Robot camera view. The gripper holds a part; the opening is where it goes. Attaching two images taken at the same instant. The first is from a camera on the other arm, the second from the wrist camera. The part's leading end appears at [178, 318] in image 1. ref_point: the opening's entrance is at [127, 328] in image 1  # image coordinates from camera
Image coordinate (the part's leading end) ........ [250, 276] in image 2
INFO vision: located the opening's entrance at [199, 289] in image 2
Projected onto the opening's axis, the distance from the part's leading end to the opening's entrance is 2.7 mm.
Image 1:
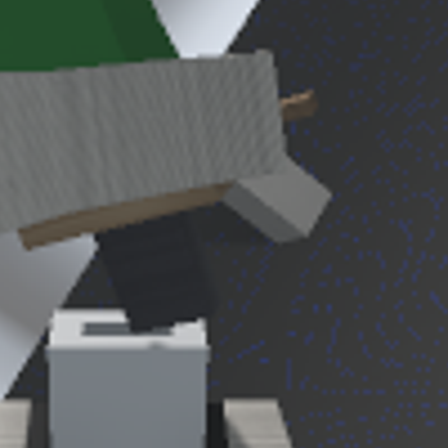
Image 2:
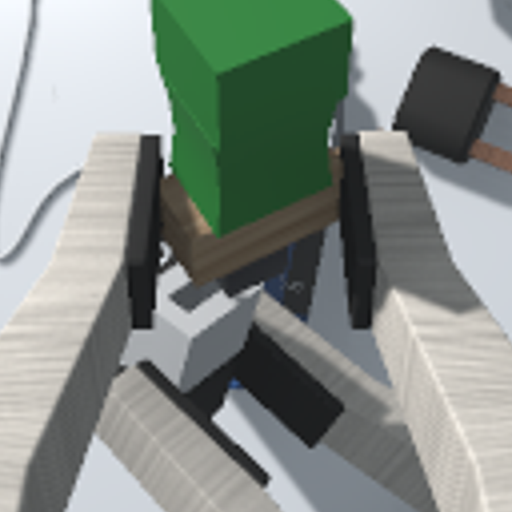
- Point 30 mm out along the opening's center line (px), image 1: [127, 38]
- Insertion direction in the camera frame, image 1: [0.00, 0.89, 0.45]
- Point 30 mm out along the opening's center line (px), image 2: [251, 108]
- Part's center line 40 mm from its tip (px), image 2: [249, 74]
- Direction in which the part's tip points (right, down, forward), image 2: [0.01, 0.60, 0.80]
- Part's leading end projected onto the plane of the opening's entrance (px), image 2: [246, 290]
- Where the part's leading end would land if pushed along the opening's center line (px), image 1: [177, 344]
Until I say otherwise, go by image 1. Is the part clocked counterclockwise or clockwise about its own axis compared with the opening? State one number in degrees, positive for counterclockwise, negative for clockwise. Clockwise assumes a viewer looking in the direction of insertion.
-21
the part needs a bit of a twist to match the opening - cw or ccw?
ccw
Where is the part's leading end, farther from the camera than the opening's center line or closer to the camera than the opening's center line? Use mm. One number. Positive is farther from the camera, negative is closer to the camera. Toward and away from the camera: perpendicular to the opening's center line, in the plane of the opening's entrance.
-4.1
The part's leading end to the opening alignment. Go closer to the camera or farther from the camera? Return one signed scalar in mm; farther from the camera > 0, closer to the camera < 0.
4.1
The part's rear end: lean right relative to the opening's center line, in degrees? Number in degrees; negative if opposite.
-21
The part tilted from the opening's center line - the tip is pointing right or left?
Right
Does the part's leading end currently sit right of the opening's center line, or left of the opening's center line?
Right
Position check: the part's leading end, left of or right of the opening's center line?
Right
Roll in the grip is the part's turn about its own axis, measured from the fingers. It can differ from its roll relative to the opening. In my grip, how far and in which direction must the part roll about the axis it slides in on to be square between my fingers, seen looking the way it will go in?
29° clockwise
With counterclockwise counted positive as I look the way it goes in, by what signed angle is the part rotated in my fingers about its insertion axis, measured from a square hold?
29°
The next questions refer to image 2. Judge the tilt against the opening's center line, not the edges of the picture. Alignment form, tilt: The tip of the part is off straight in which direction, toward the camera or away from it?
The tip is off straight by 18° away from the camera.
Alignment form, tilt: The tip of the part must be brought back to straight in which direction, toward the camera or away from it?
The tip must be brought back 18° toward the camera.
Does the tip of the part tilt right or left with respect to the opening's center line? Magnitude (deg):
Right, 10°
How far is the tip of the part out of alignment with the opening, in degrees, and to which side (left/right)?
10 degrees, right
